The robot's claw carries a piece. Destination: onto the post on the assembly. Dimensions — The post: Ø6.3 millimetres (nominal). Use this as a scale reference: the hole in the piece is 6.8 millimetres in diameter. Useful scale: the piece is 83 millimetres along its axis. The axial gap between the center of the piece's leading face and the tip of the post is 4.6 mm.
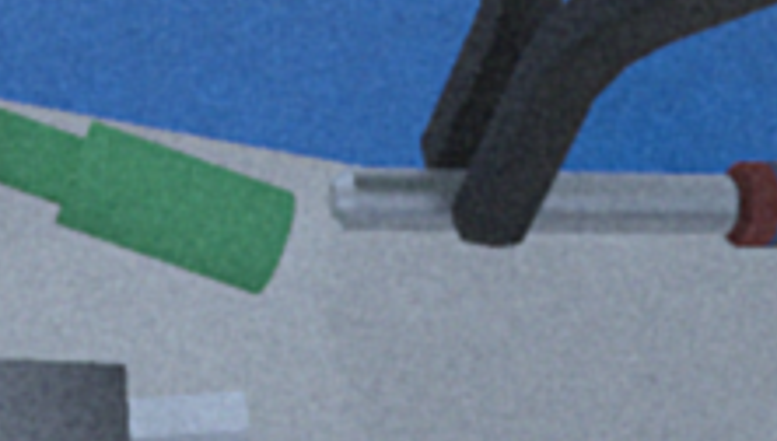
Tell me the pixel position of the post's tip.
(331, 198)
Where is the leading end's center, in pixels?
(276, 244)
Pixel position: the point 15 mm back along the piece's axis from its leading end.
(136, 194)
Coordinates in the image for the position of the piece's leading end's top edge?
(294, 192)
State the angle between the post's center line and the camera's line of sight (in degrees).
75
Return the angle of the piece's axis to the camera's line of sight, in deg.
79
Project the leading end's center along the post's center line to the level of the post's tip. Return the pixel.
(320, 245)
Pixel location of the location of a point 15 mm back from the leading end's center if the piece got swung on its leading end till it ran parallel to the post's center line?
(127, 240)
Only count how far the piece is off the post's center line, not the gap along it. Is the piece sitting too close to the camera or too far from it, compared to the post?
Too far
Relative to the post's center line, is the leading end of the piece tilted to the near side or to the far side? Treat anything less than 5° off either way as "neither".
neither
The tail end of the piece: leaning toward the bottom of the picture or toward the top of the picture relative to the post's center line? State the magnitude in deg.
18° up
